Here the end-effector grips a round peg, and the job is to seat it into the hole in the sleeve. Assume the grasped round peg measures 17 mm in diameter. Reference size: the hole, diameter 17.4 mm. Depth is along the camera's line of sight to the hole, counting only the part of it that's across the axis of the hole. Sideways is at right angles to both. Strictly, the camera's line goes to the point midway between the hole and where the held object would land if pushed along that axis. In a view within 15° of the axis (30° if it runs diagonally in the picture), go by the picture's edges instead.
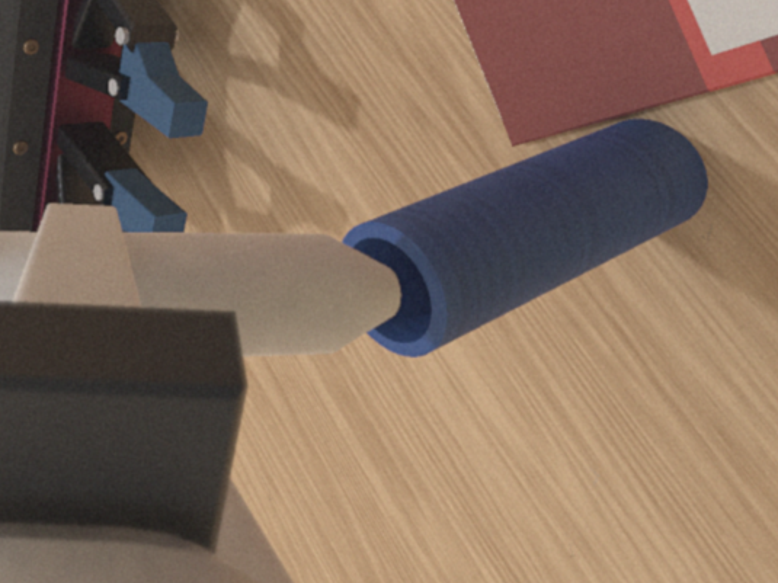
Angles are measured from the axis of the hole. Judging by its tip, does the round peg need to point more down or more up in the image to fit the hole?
up

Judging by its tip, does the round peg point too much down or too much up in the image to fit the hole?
down

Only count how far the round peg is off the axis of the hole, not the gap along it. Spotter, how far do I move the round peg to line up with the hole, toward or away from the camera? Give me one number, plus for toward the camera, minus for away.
-8.2 mm

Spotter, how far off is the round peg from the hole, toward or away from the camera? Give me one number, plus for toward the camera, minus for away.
+8.2 mm

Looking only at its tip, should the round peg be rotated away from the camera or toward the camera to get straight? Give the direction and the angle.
Away from the camera, 6°

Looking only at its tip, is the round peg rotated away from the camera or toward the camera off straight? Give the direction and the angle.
Toward the camera, 6°

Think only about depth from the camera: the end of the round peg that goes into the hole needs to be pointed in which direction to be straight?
Away from the camera
